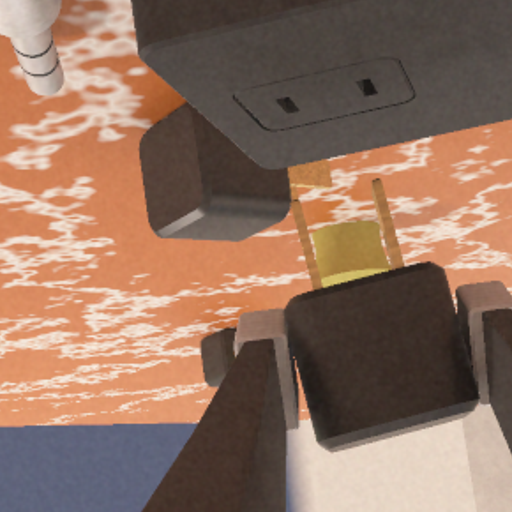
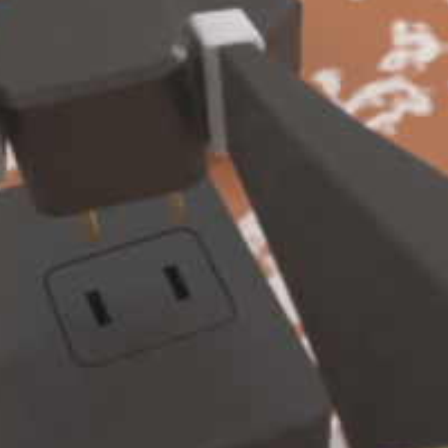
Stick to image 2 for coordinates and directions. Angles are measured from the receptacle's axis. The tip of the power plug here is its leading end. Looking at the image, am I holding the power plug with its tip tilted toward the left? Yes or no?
No
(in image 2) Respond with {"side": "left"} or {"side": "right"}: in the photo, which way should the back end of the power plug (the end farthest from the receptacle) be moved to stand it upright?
{"side": "right"}
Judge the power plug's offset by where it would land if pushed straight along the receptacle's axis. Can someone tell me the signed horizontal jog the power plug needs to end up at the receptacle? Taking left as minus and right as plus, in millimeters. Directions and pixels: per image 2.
-0.9 mm
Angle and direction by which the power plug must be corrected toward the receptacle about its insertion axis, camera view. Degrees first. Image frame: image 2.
12° counterclockwise
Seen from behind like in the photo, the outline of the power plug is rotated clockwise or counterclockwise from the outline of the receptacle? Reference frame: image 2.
clockwise
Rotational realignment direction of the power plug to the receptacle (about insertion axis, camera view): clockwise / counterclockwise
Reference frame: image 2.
counterclockwise
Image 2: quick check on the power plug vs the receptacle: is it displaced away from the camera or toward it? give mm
away from the camera, 1.3 mm
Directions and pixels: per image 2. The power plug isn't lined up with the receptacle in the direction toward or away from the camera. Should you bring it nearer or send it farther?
Nearer
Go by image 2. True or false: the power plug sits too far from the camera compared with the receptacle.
True
